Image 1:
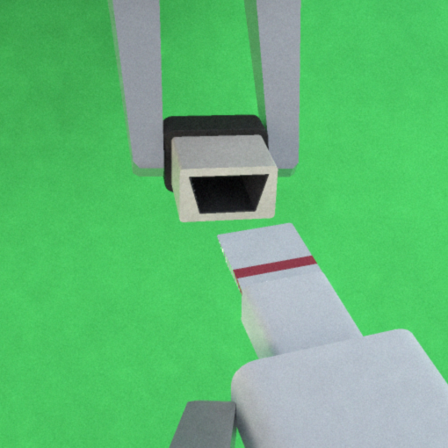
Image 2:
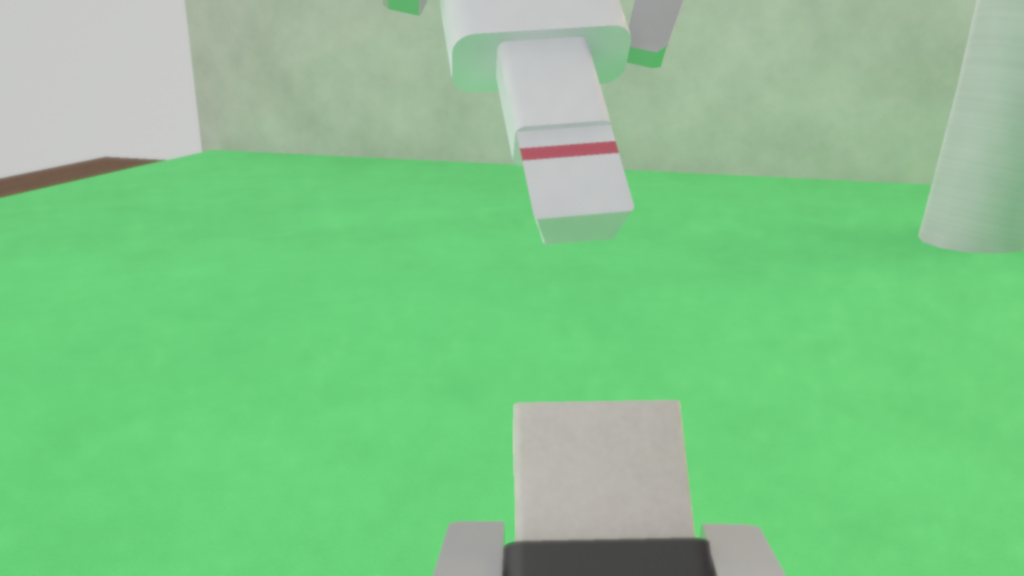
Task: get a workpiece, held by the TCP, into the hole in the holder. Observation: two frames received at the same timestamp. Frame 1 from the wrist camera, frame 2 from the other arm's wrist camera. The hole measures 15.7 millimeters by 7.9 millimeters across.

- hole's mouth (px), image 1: (228, 194)
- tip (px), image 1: (253, 242)
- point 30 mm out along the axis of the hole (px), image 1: (256, 273)
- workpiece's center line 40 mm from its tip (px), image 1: (345, 413)
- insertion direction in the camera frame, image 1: [-0.21, -0.45, 0.87]
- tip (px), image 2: (582, 228)
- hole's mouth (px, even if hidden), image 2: (593, 418)
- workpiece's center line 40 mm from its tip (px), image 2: (533, 27)
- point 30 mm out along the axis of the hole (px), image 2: (579, 213)
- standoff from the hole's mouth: 25 mm
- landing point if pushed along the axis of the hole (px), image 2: (594, 408)
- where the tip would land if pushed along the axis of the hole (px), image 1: (229, 179)
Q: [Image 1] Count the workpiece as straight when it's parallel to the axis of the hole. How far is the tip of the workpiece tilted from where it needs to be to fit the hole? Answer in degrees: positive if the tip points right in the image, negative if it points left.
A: -5°
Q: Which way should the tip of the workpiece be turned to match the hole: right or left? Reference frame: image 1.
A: Right
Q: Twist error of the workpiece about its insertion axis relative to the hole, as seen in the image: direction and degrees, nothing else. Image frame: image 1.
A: counterclockwise 3°
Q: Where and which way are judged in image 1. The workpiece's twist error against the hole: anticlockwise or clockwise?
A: The twist error is anticlockwise.
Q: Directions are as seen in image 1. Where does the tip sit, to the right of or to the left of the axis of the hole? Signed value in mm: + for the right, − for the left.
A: +1
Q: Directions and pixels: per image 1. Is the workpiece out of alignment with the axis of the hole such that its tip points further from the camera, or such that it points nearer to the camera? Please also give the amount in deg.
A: nearer, 8°
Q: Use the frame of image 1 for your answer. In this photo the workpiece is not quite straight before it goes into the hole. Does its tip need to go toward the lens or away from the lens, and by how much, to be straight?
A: Away from the lens, 8°
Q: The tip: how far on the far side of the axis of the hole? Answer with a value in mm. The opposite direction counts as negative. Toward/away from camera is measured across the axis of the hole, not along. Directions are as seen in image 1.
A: -3
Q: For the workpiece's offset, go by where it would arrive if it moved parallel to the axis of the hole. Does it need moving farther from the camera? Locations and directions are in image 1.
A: Yes.
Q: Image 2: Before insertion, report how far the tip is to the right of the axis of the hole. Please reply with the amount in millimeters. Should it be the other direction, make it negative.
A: 0
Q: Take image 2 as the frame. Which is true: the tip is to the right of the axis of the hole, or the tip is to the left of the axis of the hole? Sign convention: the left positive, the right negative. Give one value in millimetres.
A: 0
